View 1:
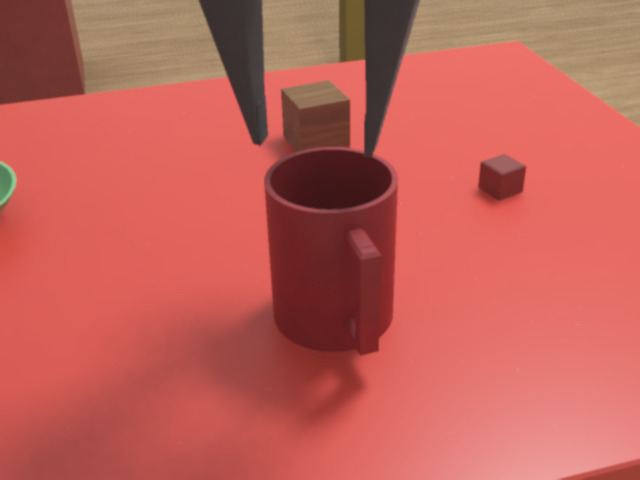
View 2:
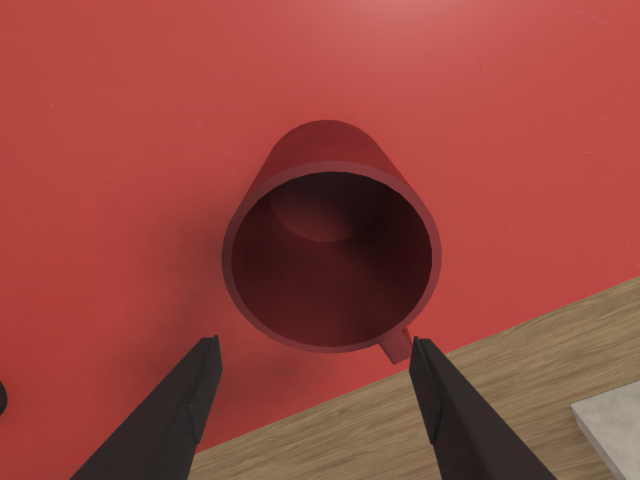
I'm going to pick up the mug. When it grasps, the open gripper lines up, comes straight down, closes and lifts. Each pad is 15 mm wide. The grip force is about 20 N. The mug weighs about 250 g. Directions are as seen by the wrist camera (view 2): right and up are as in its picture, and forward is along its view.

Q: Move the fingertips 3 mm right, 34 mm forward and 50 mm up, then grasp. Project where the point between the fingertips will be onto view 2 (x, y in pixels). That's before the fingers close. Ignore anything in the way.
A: [325, 204]

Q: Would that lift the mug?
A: No

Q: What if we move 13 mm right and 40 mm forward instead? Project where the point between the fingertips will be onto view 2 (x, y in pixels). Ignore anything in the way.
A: [346, 323]

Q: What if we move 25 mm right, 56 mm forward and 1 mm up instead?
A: [371, 314]
